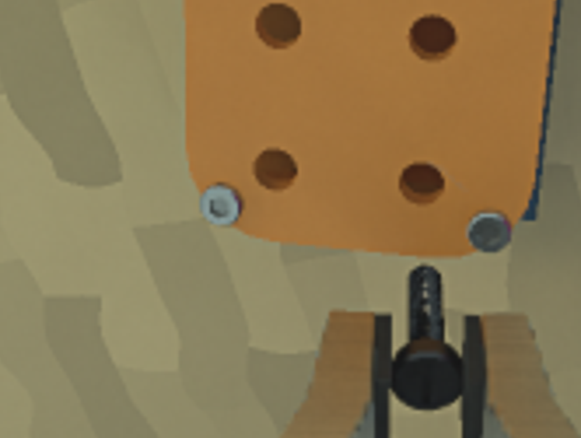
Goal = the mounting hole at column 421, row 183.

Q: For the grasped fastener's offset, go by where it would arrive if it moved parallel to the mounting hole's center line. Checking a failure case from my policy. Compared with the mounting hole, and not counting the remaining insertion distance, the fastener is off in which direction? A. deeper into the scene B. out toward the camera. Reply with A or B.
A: A

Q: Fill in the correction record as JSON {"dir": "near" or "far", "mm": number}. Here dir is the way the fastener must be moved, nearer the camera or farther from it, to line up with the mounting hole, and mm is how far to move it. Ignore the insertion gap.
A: {"dir": "near", "mm": 13.2}

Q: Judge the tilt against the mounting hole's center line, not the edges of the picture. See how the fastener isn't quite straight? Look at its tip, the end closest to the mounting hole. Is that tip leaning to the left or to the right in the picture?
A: Left

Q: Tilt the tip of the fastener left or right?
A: Right

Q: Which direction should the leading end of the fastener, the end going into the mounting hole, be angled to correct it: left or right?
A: right

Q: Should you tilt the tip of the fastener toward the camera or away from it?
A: away

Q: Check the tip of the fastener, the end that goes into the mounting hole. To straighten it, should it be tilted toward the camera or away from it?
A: Away from it

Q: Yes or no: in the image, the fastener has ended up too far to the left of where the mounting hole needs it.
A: No
